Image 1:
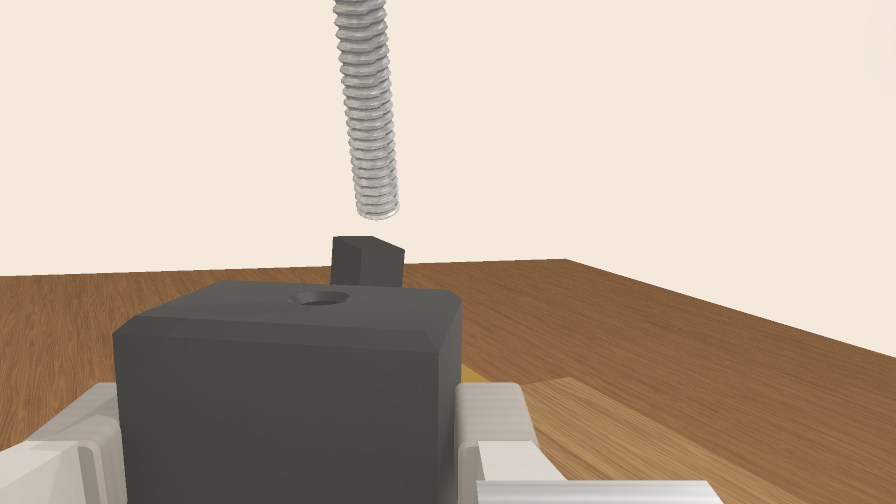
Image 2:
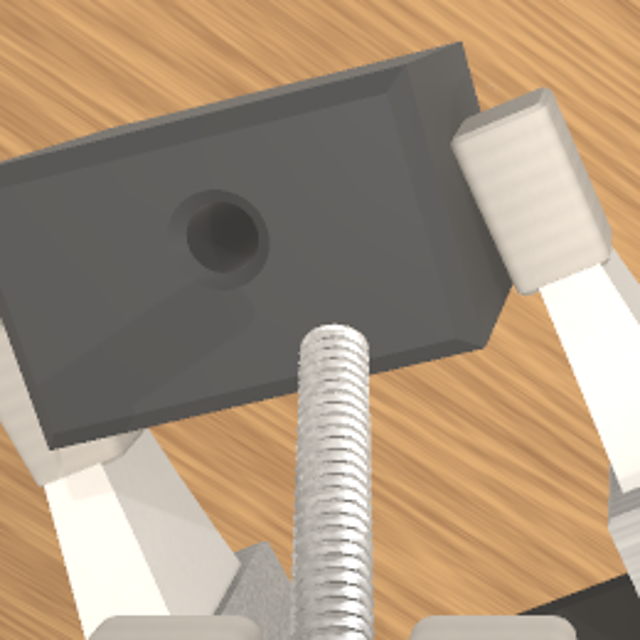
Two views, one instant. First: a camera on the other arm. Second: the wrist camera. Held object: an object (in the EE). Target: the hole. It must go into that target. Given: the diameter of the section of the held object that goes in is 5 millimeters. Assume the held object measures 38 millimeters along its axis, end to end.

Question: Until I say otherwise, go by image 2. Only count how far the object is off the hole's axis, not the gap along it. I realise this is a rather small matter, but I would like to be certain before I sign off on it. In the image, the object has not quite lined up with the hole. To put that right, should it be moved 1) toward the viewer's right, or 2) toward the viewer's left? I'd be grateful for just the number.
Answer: 2
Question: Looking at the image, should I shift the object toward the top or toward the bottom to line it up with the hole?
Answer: Shift it toward the top of the image.
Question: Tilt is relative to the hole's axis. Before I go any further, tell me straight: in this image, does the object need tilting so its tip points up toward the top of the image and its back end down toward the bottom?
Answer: No
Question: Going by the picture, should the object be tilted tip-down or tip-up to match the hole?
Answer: tip-down
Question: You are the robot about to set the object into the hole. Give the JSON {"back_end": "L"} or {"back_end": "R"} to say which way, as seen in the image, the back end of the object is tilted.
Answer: {"back_end": "R"}
